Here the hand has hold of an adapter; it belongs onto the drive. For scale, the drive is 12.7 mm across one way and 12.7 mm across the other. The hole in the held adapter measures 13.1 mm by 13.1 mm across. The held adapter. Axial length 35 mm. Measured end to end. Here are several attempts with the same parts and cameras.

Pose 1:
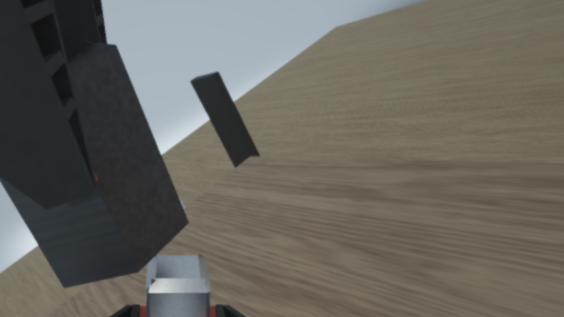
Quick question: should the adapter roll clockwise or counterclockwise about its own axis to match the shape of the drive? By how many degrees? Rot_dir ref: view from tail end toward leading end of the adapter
10 degrees counterclockwise
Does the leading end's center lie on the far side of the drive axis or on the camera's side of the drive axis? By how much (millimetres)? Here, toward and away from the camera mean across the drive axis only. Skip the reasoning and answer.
2 mm to the far side
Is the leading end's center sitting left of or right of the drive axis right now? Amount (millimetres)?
12 mm left
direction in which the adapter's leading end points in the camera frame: [0.35, 0.81, 0.47]

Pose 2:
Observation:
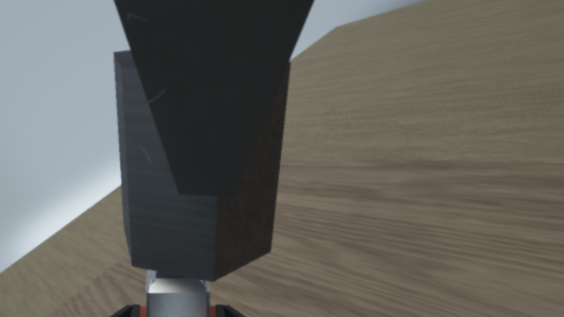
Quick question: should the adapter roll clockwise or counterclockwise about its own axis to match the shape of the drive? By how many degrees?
19 degrees counterclockwise
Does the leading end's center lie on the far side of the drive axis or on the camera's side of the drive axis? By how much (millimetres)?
0 mm
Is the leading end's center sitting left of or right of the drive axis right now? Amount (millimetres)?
3 mm right
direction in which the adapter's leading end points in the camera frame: [0.00, 0.88, 0.48]

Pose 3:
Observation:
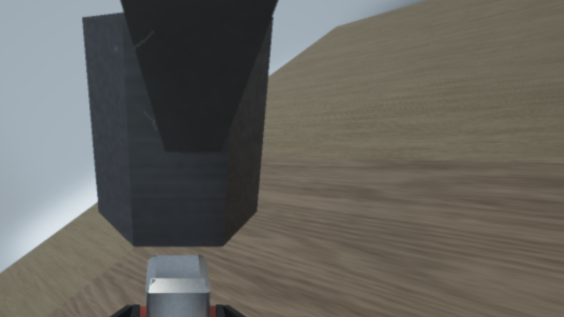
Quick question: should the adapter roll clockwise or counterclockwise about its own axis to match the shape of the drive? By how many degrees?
0 degrees
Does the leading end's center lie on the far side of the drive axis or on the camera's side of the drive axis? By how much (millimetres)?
0 mm
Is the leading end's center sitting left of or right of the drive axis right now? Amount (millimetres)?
0 mm
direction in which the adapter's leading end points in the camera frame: [0.00, 0.88, 0.47]

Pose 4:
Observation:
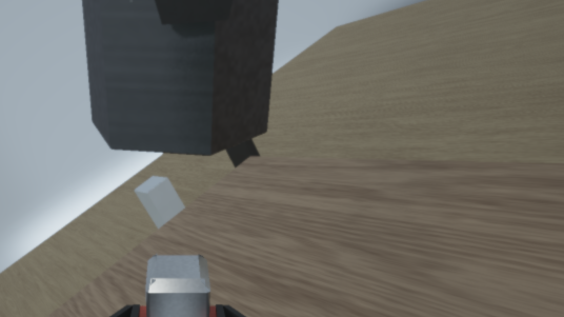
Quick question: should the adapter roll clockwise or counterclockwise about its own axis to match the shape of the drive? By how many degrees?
12 degrees counterclockwise
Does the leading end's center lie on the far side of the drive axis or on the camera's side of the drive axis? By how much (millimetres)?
3 mm to the camera's side
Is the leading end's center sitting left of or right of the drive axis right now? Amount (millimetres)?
0 mm
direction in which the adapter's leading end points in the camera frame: [0.00, 0.88, 0.47]

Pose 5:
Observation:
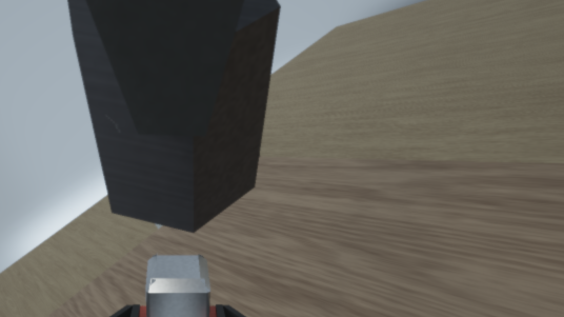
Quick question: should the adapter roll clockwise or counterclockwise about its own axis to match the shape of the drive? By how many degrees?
19 degrees counterclockwise
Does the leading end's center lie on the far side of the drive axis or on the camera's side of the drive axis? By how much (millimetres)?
3 mm to the far side
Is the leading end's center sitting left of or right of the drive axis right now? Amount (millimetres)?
0 mm
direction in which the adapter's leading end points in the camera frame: [0.03, 0.59, 0.80]
